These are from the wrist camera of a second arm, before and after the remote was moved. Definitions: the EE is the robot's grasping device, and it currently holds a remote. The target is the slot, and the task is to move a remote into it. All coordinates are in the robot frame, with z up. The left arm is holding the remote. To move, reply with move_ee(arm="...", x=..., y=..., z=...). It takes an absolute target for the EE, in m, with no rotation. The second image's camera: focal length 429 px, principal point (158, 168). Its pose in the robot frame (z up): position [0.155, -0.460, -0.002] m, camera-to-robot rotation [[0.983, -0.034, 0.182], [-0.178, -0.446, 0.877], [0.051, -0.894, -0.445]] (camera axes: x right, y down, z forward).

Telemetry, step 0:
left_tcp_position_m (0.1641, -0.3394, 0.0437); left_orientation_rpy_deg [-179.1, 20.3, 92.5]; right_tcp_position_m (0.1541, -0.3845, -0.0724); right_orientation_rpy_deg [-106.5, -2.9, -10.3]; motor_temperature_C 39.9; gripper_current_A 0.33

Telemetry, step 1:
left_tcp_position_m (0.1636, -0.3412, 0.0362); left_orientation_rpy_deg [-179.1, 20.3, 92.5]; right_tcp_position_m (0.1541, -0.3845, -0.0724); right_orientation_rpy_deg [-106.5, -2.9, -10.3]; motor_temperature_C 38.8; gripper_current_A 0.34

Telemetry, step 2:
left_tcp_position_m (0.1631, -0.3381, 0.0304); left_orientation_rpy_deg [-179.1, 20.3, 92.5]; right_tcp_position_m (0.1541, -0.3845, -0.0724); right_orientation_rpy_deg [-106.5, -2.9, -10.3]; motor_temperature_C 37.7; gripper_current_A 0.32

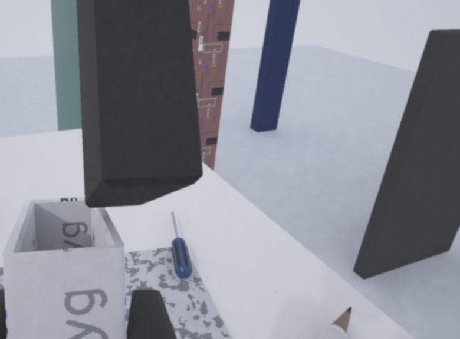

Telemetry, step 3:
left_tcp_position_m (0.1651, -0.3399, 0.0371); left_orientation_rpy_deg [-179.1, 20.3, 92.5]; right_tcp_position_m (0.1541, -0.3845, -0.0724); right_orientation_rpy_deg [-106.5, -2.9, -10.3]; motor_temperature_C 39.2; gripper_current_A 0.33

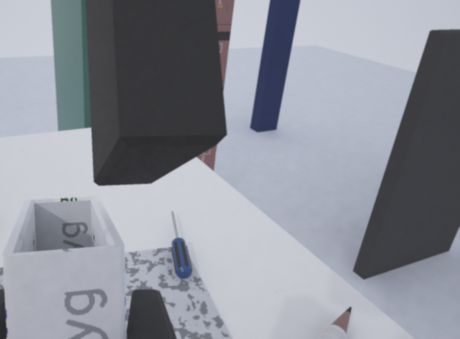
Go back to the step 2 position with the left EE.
move_ee(arm="left", x=0.1631, y=-0.3381, z=0.0304)
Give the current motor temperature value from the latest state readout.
39.2 C
